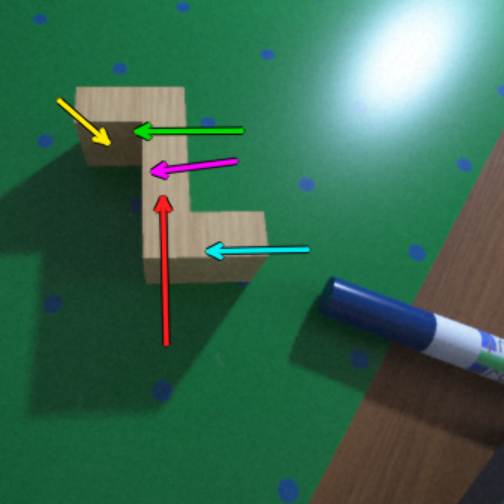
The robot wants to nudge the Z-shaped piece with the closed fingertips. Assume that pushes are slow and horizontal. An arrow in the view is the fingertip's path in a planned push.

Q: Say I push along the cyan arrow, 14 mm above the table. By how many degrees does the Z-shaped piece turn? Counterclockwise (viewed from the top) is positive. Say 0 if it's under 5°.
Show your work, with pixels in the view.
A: The push goes from (307, 249) to (208, 251).
In the view, it goes mostly left.
The center of mass is at (164, 185).
The push's line passes below the center of mass.
Pushing left, below the center of mass, turns it clockwise.
Answer: -20
